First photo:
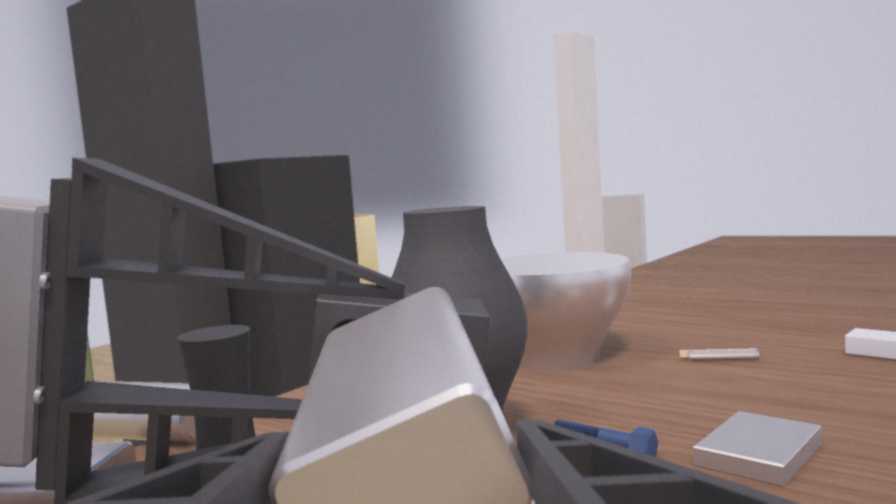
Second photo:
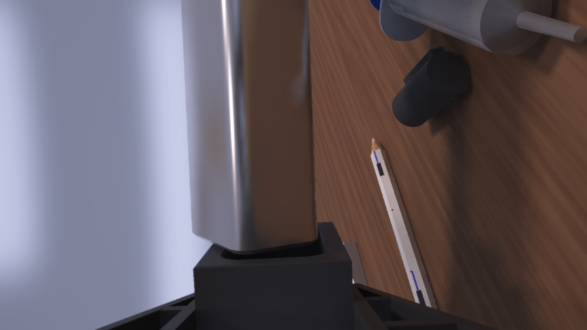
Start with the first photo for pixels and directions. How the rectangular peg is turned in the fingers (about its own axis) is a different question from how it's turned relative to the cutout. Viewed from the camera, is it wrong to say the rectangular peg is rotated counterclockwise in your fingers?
No
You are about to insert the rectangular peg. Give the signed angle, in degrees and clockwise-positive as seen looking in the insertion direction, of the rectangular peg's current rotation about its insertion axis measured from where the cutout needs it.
-30°
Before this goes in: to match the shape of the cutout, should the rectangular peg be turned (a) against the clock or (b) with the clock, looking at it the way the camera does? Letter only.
b
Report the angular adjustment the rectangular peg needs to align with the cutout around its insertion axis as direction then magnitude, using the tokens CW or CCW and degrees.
CW 30
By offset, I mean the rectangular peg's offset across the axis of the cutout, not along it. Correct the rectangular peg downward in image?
Yes
